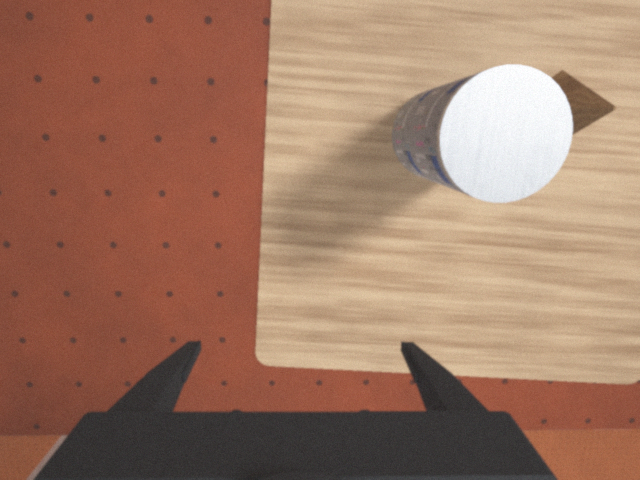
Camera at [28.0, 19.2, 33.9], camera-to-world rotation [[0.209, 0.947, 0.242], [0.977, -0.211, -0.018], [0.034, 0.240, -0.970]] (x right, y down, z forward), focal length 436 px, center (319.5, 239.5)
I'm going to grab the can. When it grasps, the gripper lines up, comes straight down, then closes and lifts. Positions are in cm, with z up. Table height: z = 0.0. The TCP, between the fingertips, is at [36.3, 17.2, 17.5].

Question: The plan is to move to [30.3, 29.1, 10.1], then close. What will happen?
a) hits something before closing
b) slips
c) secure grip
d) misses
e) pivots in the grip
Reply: c
